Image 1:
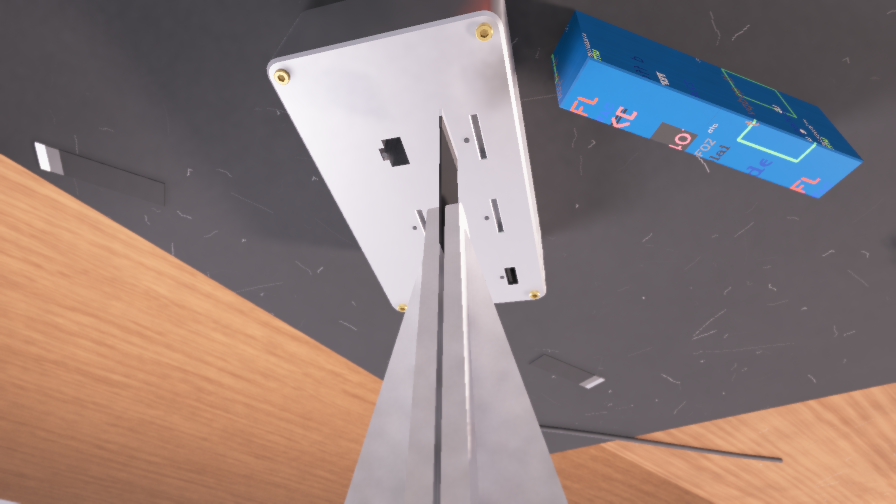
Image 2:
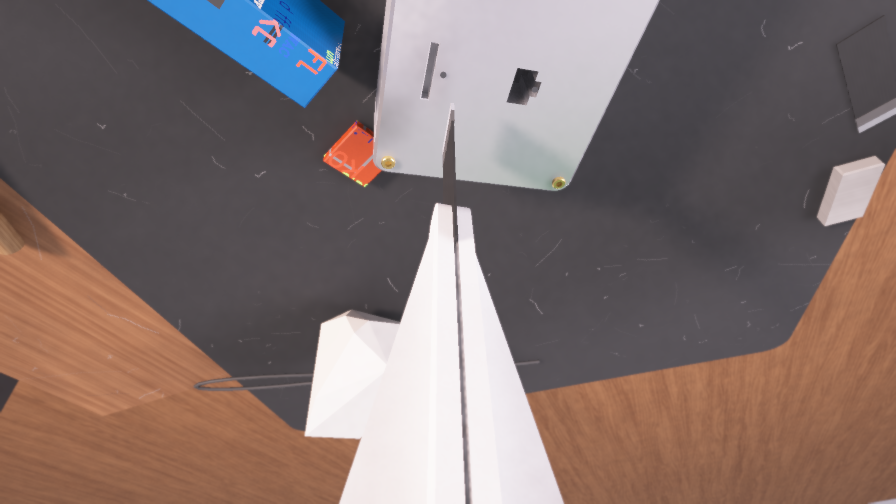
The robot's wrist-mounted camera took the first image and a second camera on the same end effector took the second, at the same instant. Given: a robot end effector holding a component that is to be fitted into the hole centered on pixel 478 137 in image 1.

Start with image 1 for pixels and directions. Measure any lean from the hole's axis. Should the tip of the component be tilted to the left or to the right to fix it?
The tip should be tilted to the right.
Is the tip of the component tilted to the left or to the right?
The tip is tilted to the left.
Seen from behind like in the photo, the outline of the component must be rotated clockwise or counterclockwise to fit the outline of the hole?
clockwise
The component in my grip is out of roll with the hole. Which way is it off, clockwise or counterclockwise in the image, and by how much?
Counterclockwise, by 3°.
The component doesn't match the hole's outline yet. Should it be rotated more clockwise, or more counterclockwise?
It should be rotated more clockwise.
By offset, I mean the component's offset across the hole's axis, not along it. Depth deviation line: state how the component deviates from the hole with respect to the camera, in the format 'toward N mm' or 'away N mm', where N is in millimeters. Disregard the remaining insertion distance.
toward 9 mm
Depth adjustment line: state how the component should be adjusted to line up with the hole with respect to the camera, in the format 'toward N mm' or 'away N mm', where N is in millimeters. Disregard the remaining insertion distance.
away 9 mm
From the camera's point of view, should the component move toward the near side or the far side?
Toward the far side.
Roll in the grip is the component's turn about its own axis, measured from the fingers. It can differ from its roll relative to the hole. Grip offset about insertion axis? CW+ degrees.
-3°
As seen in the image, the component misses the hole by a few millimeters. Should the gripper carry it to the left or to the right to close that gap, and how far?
To the right, 10 mm
